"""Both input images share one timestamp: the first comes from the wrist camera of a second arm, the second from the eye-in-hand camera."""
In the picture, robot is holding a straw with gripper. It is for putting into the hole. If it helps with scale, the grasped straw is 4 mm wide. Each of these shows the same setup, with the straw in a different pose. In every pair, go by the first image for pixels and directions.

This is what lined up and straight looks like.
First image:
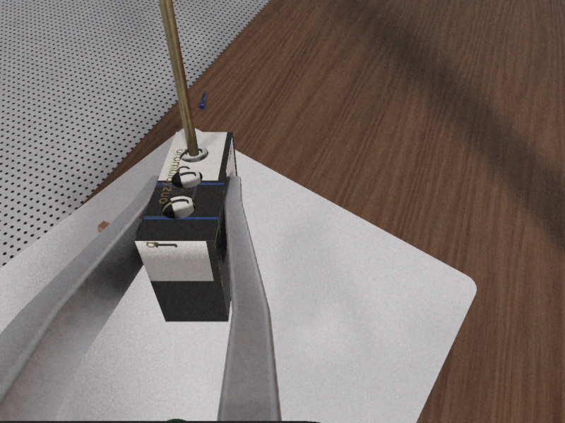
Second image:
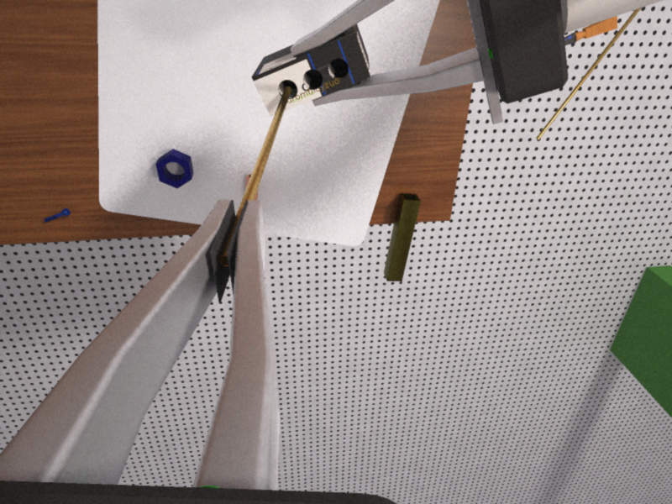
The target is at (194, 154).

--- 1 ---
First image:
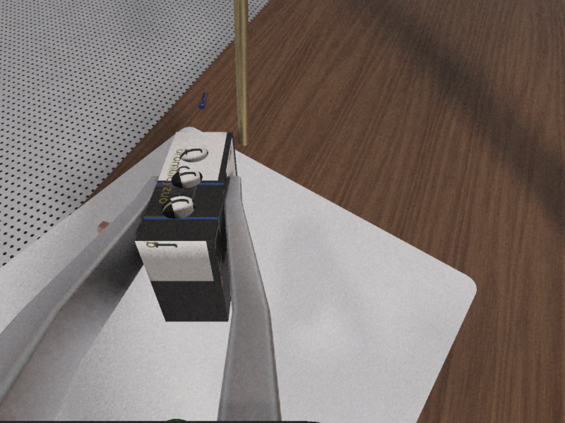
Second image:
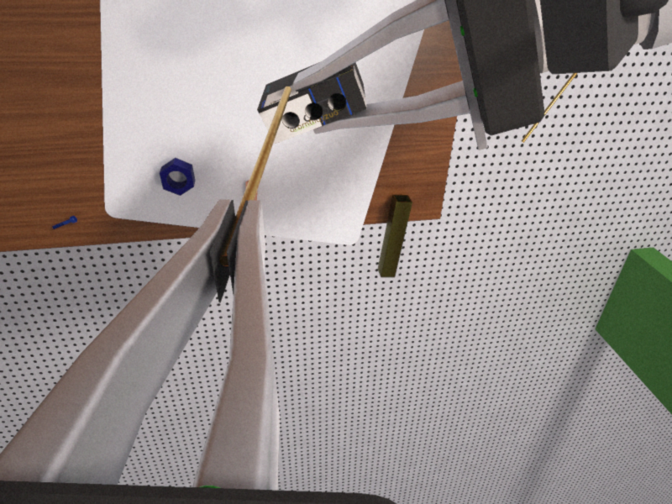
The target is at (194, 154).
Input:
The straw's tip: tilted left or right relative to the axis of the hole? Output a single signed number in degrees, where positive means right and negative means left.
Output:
-2.8
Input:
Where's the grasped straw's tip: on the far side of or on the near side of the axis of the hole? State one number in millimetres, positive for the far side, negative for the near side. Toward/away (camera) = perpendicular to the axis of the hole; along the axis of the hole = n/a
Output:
-13
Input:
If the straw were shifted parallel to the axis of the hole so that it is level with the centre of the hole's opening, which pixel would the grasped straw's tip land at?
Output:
(245, 167)

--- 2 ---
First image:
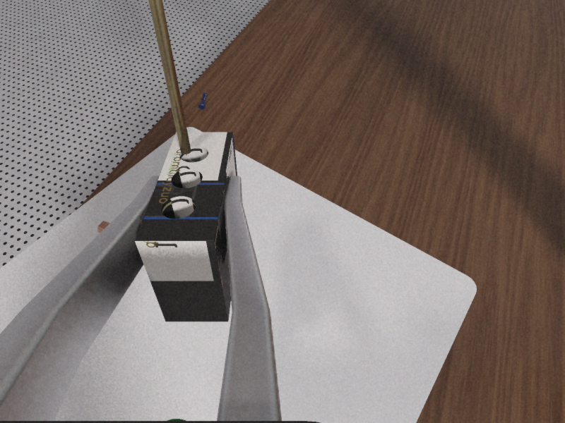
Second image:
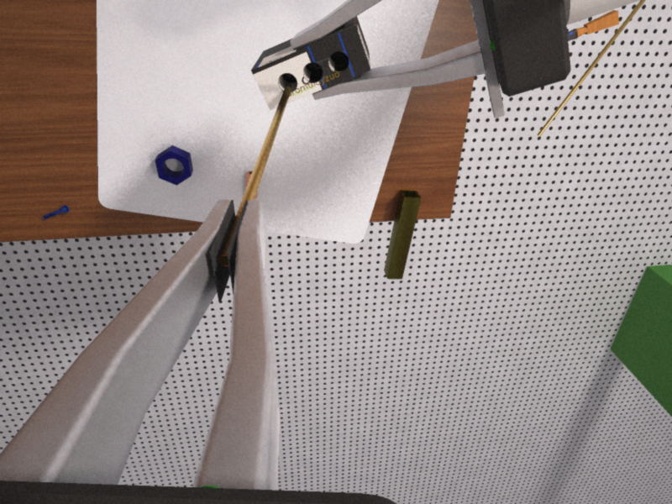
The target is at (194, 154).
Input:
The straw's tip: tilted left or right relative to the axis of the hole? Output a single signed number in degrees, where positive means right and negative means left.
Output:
0.0
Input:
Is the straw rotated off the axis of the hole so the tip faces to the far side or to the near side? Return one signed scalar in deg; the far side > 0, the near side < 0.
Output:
0.0
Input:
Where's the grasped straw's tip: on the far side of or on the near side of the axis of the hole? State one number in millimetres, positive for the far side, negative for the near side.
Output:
+2
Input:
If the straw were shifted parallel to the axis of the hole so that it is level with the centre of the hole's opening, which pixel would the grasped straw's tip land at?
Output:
(186, 151)

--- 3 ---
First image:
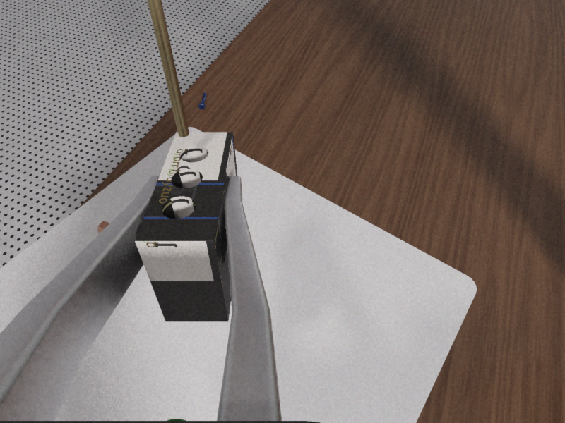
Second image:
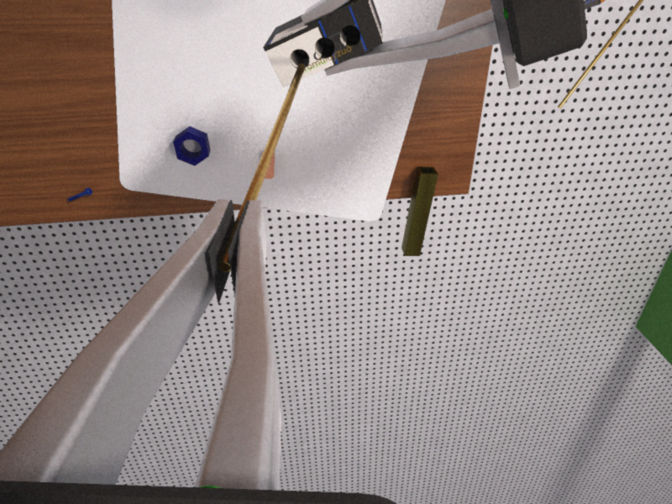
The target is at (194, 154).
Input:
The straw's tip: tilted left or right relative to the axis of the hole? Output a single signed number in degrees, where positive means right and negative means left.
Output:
+1.1
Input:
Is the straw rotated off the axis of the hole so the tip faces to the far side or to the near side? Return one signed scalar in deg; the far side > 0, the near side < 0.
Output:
-3.1
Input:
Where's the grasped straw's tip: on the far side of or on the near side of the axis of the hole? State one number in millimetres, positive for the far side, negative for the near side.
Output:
-1
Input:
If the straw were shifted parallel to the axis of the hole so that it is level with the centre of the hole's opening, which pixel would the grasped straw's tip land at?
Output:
(188, 155)

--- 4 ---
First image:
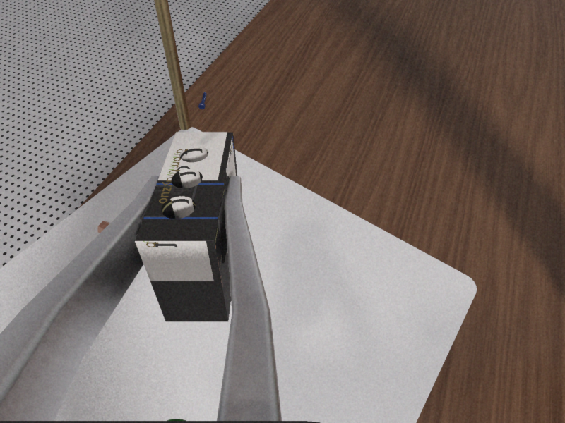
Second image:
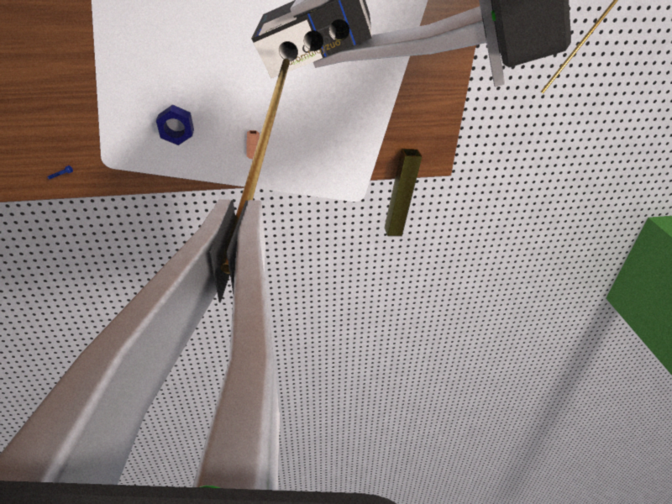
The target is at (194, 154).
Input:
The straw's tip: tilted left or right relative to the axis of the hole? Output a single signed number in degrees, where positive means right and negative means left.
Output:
0.0
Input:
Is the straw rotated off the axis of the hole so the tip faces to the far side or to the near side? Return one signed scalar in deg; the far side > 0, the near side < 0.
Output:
0.0
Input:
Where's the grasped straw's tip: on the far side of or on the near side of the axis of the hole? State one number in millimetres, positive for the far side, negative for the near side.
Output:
+1
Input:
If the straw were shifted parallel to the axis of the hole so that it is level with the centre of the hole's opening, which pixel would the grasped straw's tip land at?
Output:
(190, 153)
